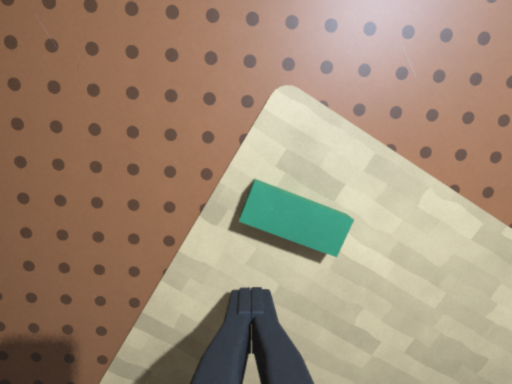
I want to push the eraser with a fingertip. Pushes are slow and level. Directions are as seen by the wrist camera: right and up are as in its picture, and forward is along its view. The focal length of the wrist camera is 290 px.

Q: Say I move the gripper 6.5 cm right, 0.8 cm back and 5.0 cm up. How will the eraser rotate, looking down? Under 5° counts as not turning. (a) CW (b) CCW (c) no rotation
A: b

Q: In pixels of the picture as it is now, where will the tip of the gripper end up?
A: (370, 217)

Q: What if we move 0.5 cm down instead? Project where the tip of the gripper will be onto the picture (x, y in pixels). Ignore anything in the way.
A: (250, 314)

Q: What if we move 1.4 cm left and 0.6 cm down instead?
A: (226, 315)
